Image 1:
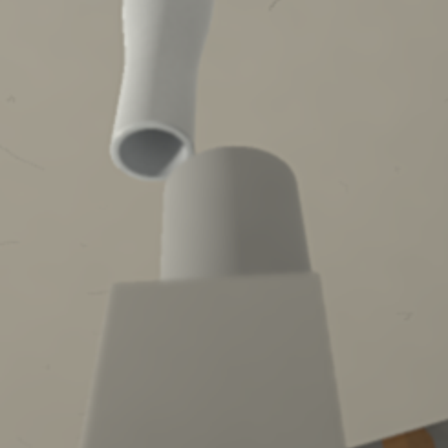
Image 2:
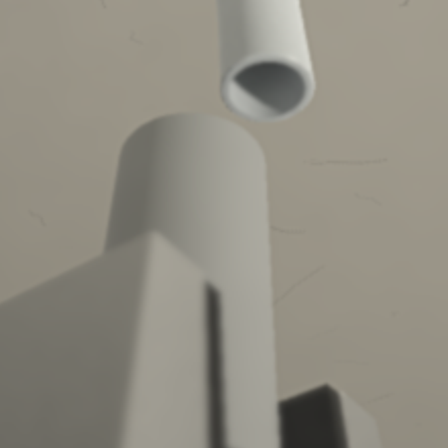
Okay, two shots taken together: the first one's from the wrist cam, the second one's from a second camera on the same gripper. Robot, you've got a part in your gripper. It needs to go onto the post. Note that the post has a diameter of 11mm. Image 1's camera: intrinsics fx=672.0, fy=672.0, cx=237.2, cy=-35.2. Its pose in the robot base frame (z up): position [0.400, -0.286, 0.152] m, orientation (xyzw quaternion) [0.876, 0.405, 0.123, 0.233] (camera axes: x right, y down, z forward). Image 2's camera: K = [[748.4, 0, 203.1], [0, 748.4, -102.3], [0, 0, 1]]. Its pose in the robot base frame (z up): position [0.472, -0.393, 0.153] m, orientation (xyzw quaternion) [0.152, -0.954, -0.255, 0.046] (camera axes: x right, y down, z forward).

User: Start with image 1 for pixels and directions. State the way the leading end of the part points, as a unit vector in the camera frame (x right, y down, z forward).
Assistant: [-0.06, -0.53, 0.84]
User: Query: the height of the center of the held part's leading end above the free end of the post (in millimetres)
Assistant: 6
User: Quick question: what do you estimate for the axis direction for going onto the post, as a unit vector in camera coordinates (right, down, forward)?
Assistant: [-0.03, -0.51, 0.86]
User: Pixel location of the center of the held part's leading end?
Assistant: (230, 190)
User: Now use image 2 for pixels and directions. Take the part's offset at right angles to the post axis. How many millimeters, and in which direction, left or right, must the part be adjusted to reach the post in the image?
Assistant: 9 mm, right
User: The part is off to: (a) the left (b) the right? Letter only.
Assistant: a
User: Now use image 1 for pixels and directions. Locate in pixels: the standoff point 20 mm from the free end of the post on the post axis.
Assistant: (137, 295)
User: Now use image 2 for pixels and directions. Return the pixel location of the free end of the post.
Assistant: (267, 90)
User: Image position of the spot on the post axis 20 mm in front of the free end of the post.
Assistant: (285, 244)
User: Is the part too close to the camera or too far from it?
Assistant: Too far
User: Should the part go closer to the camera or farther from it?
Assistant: Closer
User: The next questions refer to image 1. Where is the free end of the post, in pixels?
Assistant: (152, 153)
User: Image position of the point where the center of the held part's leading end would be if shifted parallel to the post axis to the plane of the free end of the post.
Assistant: (230, 153)
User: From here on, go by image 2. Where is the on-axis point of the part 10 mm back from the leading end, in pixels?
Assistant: (187, 243)
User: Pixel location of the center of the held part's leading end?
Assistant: (192, 164)
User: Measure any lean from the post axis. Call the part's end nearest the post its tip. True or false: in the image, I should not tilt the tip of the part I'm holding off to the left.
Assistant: False
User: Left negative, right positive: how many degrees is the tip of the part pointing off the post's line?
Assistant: 2°
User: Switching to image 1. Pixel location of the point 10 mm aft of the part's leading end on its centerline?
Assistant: (235, 264)
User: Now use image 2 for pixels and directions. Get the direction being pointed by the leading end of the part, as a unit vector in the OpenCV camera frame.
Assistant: [0.03, -0.49, 0.87]
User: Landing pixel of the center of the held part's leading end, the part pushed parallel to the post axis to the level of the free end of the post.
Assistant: (192, 122)
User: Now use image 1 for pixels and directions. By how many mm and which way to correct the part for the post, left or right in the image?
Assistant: 10 mm left
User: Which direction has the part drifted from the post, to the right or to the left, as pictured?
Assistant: It has drifted to the right.
